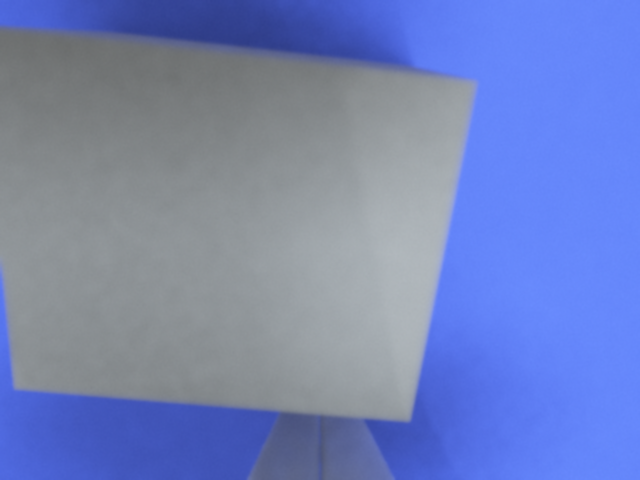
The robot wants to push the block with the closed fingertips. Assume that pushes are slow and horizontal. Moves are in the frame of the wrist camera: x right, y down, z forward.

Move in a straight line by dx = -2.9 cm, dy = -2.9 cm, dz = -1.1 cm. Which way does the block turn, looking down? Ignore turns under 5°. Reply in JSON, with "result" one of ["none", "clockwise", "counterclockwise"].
{"result": "clockwise"}

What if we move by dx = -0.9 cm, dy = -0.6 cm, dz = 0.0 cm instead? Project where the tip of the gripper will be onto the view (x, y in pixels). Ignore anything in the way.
[266, 380]

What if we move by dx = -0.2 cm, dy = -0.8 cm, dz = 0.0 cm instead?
[306, 368]

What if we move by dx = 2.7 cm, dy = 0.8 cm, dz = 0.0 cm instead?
[472, 461]
